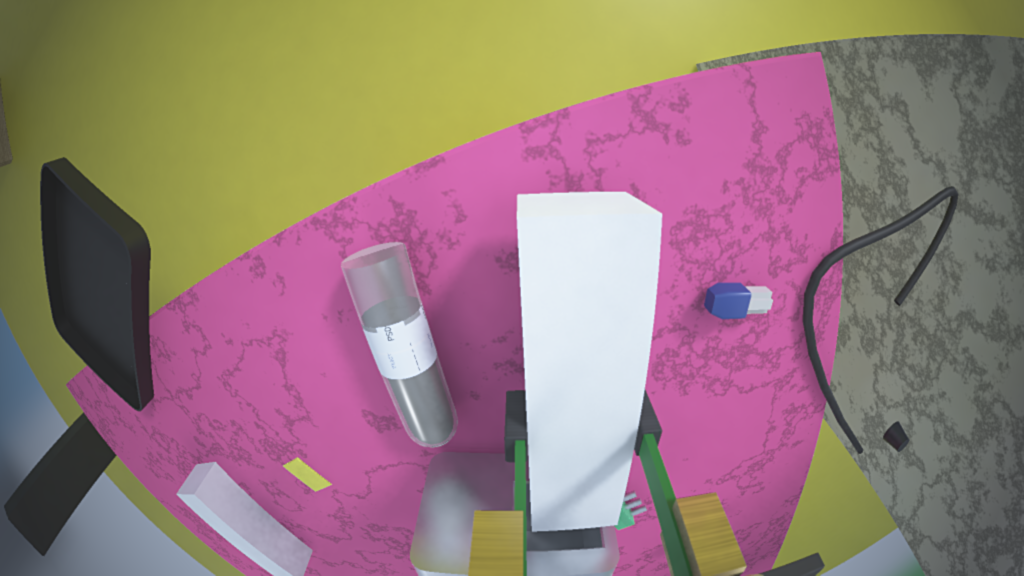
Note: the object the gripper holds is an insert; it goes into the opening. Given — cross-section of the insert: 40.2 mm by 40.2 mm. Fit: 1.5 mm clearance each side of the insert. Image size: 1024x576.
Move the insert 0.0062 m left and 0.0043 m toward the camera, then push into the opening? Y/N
No. Swing the insert's tail end 3° right and 2° toward the camera, pivoting on its tip. Then make that move, and slide it straight in.
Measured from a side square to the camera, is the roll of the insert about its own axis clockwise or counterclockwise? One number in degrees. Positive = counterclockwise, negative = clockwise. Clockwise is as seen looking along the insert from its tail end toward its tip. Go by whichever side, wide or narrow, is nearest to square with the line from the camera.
9
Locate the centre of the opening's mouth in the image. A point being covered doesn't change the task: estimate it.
(556, 513)
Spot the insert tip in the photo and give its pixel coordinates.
(571, 496)
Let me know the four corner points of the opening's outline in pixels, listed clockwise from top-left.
(515, 482), (592, 480), (603, 546), (513, 549)
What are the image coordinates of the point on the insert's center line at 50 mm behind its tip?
(575, 426)
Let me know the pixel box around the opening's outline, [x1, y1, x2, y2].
[513, 480, 603, 549]
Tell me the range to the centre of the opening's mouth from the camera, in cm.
21.3 cm
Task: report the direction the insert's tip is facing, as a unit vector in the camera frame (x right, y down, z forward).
[0.06, 0.92, 0.38]
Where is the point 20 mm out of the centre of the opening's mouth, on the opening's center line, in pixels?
(559, 492)
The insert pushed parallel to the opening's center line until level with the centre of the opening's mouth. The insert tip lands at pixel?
(569, 508)
